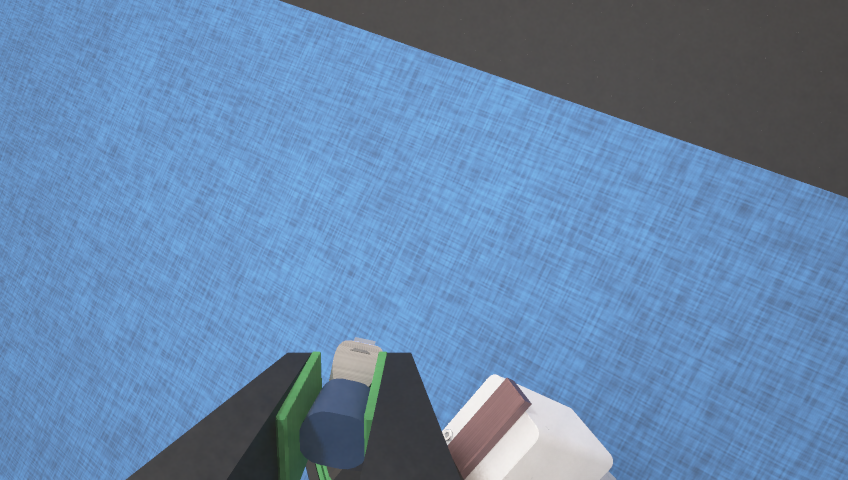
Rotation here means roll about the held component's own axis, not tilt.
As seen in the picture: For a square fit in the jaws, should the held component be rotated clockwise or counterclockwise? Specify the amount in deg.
counterclockwise, 12.7 degrees
